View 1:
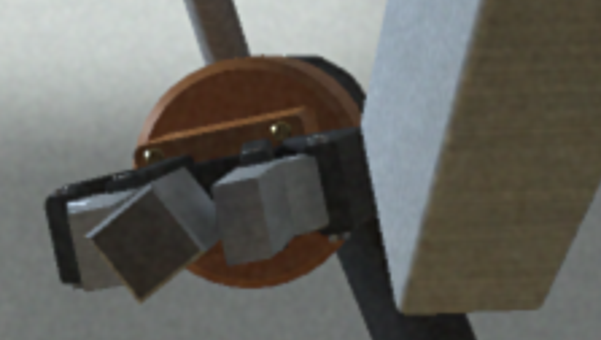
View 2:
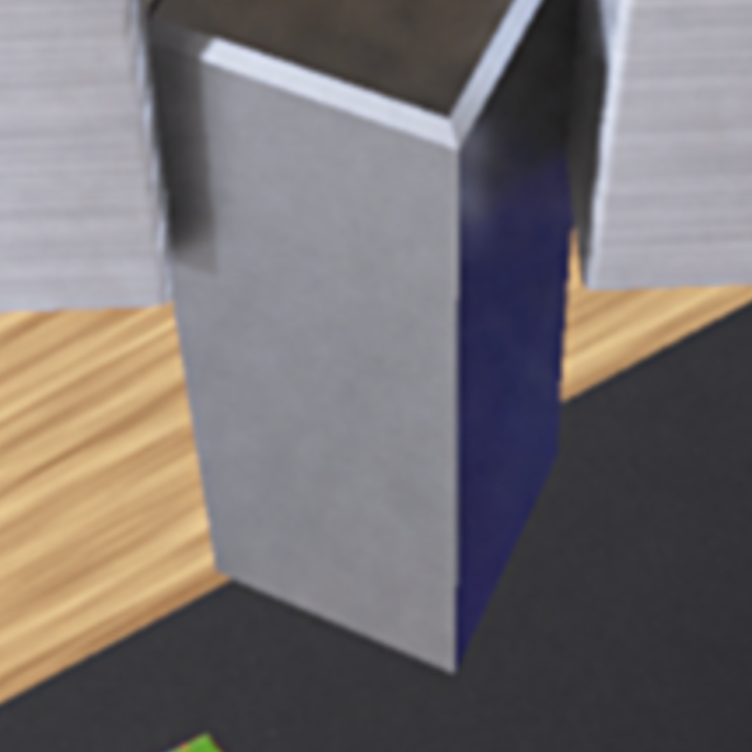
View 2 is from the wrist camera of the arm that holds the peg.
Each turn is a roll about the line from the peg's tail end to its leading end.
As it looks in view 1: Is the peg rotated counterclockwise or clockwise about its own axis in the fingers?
Counterclockwise
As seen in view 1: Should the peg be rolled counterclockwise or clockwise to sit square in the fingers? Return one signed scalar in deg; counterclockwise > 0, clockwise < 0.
-28
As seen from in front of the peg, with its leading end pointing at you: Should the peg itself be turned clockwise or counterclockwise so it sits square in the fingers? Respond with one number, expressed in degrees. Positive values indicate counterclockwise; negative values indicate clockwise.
-28
